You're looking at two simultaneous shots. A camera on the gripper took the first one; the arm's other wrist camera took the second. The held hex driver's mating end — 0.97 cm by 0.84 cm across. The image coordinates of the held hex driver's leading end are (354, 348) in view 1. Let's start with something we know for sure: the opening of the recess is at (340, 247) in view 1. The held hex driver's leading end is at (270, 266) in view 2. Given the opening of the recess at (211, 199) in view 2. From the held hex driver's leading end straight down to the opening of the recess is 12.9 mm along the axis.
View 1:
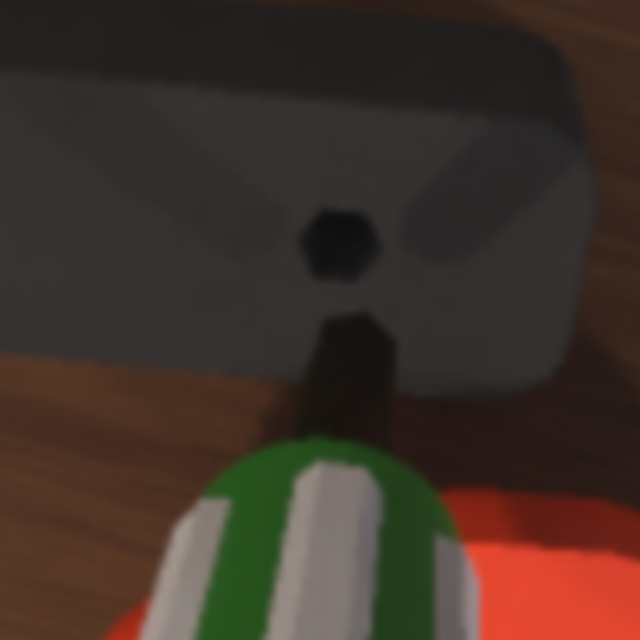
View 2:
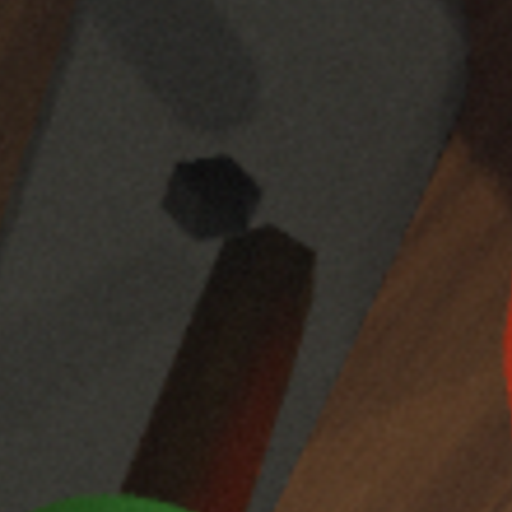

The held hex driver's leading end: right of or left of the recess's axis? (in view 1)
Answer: right
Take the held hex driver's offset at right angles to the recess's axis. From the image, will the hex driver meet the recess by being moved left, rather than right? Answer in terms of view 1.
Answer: Yes
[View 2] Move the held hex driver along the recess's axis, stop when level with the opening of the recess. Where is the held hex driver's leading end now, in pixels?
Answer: (273, 196)
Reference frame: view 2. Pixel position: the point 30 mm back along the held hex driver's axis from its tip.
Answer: (199, 459)
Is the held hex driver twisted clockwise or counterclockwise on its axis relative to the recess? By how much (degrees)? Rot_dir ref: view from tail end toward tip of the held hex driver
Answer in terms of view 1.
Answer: counterclockwise, 19°
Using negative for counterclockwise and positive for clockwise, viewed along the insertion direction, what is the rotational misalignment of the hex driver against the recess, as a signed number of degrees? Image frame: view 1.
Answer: -19°
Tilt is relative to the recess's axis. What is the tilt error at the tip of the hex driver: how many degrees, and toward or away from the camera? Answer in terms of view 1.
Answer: 9° away from the camera
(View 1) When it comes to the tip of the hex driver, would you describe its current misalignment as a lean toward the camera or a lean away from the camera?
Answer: Away
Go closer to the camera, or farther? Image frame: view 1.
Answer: Closer.
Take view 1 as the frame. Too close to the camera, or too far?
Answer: Too far.
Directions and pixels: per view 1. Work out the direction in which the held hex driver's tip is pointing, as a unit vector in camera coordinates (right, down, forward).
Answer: [0.10, -0.41, 0.90]
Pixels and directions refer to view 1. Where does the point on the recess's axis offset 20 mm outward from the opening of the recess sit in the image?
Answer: (334, 334)
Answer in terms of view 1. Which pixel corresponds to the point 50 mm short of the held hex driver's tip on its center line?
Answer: (322, 565)
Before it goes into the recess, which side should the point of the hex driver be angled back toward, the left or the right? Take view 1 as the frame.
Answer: It should be angled back toward the left.
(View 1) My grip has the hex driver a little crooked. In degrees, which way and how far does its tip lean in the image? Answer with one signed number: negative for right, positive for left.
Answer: -2°
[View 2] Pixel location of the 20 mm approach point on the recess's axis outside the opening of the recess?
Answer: (199, 311)
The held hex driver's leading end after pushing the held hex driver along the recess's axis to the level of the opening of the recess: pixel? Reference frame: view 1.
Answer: (356, 291)
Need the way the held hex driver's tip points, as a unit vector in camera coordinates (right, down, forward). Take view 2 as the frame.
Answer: [0.28, -0.62, 0.73]
